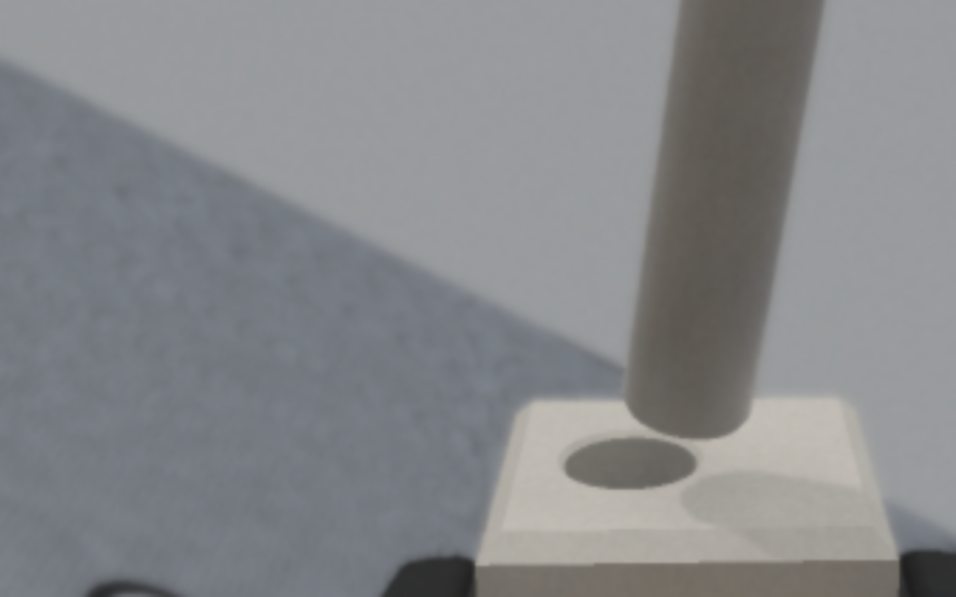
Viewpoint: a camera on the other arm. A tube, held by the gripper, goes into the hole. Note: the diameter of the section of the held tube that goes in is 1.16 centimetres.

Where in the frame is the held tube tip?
(685, 409)
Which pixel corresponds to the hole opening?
(630, 458)
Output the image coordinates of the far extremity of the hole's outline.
(631, 431)
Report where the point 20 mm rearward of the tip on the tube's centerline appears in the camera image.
(719, 198)
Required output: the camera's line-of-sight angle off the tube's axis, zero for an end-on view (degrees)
62
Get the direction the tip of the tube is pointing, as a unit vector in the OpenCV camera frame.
[-0.15, 0.93, 0.35]
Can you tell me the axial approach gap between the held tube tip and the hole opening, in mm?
7.6
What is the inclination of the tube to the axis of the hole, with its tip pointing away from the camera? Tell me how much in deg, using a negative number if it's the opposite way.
6
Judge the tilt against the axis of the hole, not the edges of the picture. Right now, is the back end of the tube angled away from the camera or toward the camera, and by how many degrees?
Toward the camera, 6 degrees
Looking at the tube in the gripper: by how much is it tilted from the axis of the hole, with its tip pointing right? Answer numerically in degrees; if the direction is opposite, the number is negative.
-9
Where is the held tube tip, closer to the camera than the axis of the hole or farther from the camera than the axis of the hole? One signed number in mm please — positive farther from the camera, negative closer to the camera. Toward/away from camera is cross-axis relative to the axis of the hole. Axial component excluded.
-6.8
